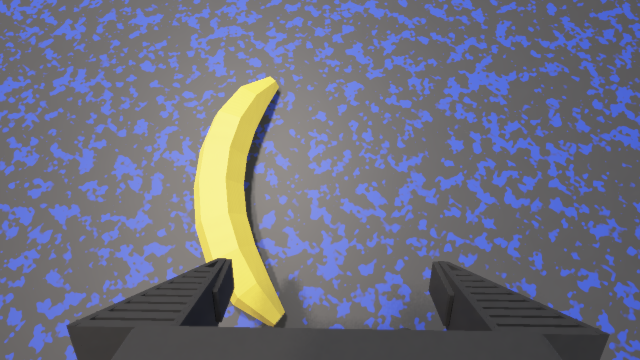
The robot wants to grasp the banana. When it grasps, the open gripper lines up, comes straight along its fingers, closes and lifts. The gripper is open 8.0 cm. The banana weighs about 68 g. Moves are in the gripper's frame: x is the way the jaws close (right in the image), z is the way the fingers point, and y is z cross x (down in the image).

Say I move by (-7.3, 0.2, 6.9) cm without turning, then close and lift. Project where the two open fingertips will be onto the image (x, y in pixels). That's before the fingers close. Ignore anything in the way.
(141, 203) and (274, 205)

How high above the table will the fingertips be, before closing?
0.9 cm

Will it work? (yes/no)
yes

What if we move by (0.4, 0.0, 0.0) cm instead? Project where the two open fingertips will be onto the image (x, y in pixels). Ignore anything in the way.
(244, 273) and (441, 276)

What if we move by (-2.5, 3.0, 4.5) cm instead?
(213, 269) and (356, 271)

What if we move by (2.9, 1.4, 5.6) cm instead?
(311, 234) and (451, 235)

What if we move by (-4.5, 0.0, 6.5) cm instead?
(184, 204) and (321, 206)
